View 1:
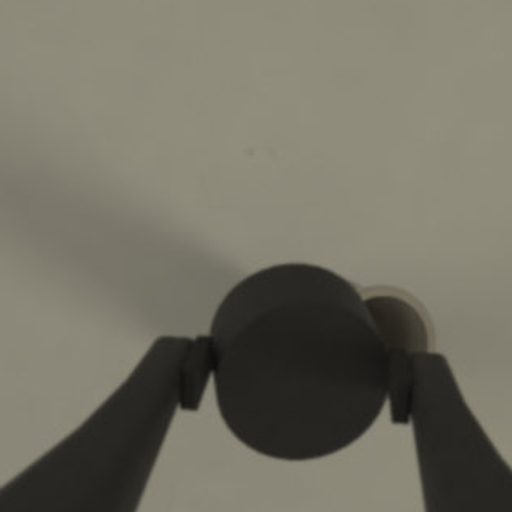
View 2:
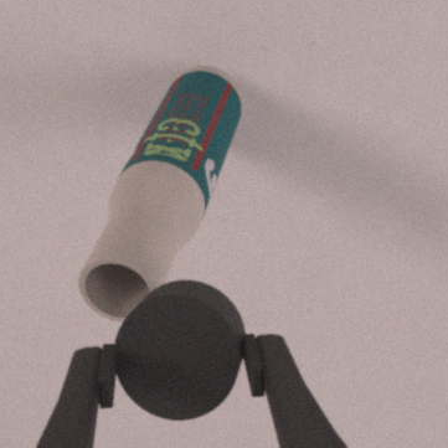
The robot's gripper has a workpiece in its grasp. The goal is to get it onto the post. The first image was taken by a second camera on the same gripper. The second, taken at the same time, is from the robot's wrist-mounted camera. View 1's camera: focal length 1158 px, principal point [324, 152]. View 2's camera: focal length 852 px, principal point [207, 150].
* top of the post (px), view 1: [384, 342]
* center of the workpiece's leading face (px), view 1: [290, 337]
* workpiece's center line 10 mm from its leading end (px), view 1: [300, 372]
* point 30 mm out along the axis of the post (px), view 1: [460, 345]
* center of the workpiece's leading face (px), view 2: [187, 337]
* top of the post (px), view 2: [117, 291]
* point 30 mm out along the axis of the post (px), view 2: [67, 398]
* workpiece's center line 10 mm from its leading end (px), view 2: [178, 353]
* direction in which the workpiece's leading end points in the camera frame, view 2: [0.14, -0.05, 0.99]
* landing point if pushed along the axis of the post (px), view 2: [200, 298]
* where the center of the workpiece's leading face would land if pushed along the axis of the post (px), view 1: [271, 337]
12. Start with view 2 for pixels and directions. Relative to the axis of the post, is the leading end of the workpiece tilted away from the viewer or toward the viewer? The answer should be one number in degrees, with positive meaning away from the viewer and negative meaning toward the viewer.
+25
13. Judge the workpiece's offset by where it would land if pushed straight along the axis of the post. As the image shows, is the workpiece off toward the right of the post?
Yes
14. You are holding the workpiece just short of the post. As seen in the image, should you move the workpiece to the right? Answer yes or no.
No
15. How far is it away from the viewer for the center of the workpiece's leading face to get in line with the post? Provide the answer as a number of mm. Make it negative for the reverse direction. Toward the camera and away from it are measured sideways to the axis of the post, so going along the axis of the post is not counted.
+6.3
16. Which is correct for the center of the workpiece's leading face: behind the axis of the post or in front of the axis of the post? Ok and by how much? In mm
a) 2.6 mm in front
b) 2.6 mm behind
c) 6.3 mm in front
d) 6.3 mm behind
c
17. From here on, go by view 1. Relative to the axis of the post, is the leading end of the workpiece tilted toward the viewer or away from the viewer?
away
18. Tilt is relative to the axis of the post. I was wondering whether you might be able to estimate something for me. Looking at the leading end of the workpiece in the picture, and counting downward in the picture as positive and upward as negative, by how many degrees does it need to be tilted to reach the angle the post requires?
+26°
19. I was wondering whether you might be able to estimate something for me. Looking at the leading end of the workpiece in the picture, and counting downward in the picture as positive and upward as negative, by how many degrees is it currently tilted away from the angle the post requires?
-26°
